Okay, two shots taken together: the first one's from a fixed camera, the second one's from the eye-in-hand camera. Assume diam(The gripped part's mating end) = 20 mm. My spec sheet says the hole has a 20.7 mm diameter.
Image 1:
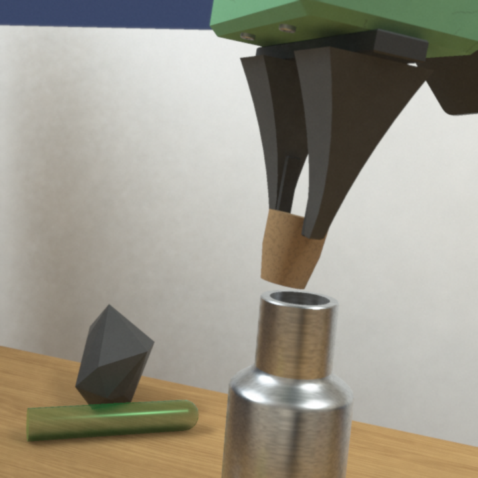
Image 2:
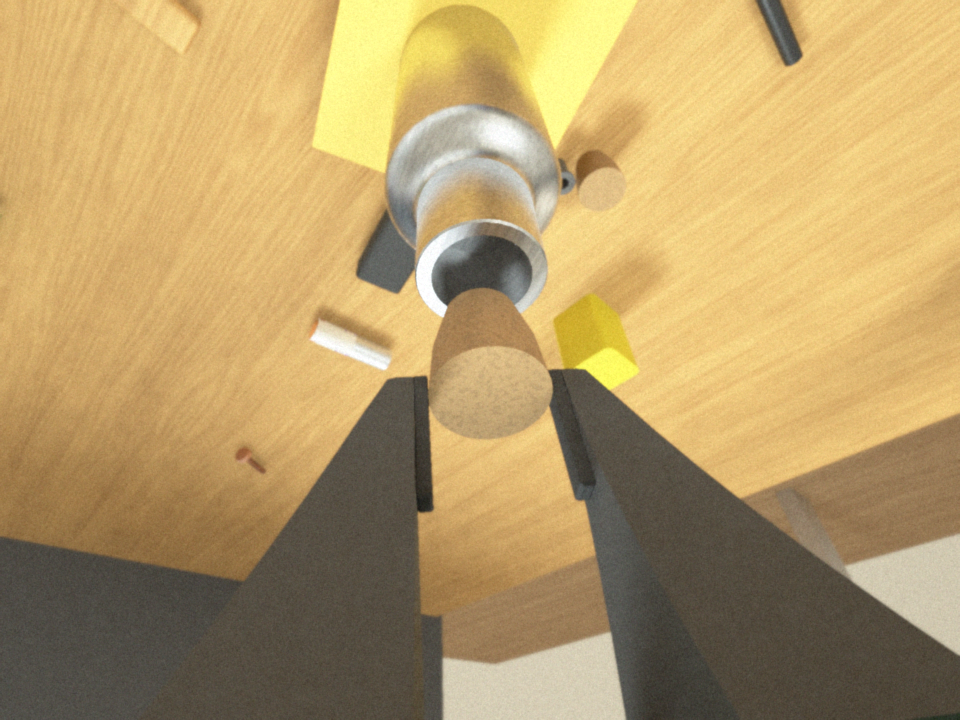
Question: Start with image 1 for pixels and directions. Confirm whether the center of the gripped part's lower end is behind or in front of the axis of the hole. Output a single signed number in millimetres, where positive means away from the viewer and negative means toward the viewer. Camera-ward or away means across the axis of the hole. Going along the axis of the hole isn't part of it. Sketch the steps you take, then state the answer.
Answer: Image 1: leading end at (282, 283), hole at (299, 298)
Image 2: leading end at (480, 320), hole at (481, 278)
Let g be the gap along the axis, d the offset away from image 1's camera, and s the offset to the right in image 1
s ≈ -6.3 mm
In image 1 it looks 4.5 mm out along the axis: 0.98 g + 0.21 d = 4.5
In image 2 it looks -1.1 mm across the axis (right is positive): -0.85 d + 0.53 s = -1.1
Solving: g = 5.2 mm, d = -2.6 mm
So: -2.6

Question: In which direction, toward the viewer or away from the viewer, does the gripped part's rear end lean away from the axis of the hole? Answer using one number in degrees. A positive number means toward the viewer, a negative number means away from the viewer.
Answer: -4

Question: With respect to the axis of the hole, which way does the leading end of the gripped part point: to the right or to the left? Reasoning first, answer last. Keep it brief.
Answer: Leading end at (282, 283)
20 mm back along its center line: (297, 225)
If it were straight, that would be at (287, 224)
The difference has a component of 9.5 px to the right
At about 2.99 px/mm, that's 9.5 / 2.99 = 3.2 mm
Its rear end leans asin(3.2 / 20) = 9° that way, so its leading end points to the left
So: Left
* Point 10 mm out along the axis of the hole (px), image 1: (302, 269)
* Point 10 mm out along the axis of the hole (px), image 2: (485, 312)
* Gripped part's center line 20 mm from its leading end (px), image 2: (488, 384)
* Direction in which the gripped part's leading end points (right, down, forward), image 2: [-0.06, -0.62, 0.78]
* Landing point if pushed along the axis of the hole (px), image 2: (479, 304)
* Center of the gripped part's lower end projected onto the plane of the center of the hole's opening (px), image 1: (281, 297)

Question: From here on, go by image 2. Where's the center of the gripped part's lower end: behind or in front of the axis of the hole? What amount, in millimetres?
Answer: Behind, 6.7 mm
